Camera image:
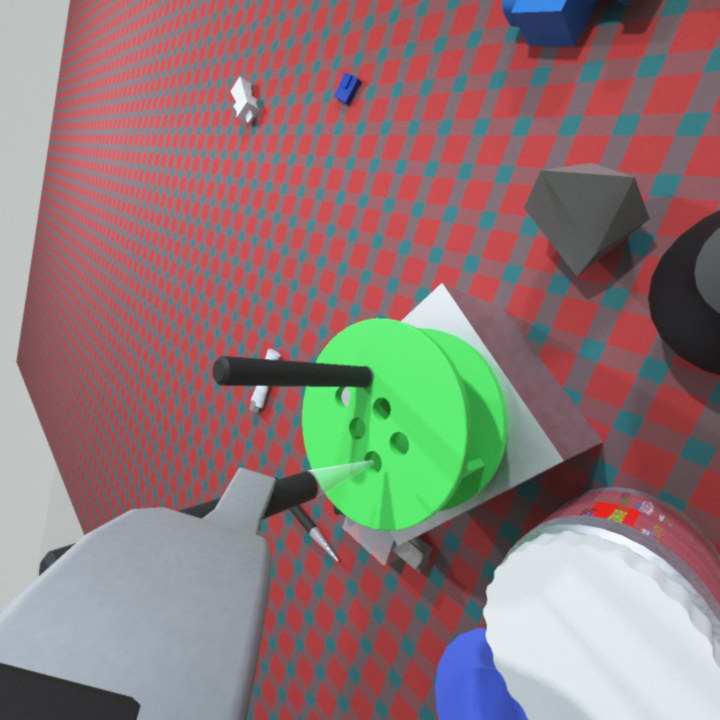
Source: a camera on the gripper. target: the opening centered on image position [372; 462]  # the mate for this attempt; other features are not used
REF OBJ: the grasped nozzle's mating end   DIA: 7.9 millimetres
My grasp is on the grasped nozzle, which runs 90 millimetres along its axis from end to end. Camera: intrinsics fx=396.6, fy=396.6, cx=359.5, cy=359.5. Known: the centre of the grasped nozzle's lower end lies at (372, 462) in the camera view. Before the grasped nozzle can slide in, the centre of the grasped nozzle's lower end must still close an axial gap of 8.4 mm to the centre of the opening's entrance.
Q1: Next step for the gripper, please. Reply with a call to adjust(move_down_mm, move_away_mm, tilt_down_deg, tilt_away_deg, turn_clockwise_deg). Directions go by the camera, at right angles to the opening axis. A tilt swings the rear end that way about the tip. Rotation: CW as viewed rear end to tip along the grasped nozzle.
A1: adjust(0.0, 6.8, -5, 2, 0)

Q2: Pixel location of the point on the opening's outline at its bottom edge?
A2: (375, 474)

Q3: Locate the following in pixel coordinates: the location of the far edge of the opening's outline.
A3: (364, 464)

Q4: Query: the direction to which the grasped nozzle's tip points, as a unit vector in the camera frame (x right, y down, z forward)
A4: [0.61, 0.00, 0.79]

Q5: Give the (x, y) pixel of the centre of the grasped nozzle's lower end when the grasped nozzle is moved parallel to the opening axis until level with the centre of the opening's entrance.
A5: (386, 459)

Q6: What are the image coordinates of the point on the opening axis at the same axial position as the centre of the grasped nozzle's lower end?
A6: (357, 465)

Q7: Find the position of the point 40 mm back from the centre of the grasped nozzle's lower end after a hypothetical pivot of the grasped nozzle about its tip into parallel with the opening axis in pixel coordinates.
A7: (276, 482)

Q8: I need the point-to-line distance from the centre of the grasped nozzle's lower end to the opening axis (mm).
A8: 6.8 mm
